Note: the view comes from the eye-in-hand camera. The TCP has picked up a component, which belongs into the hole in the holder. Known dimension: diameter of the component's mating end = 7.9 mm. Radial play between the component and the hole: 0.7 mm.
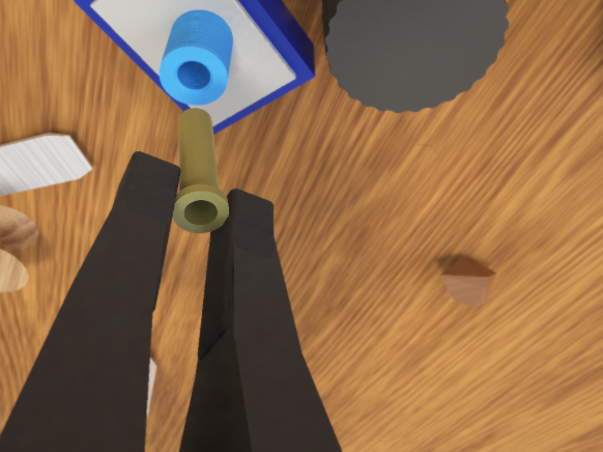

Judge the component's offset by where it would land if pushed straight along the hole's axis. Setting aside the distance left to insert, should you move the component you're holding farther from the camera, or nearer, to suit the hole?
Farther
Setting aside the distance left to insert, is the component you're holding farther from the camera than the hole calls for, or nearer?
Nearer
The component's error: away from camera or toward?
Toward the camera.
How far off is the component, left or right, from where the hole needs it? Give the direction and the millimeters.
2.7 mm right
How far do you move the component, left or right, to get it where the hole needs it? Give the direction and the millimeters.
2.7 mm left
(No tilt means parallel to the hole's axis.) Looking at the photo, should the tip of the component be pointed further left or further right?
It should be pointed further right.
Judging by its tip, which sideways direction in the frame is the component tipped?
Left
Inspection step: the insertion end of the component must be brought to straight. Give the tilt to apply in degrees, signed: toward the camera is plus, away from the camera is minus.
7°
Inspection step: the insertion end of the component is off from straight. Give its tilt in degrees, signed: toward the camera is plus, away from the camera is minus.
-7°
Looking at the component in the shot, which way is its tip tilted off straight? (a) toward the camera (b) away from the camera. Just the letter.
b
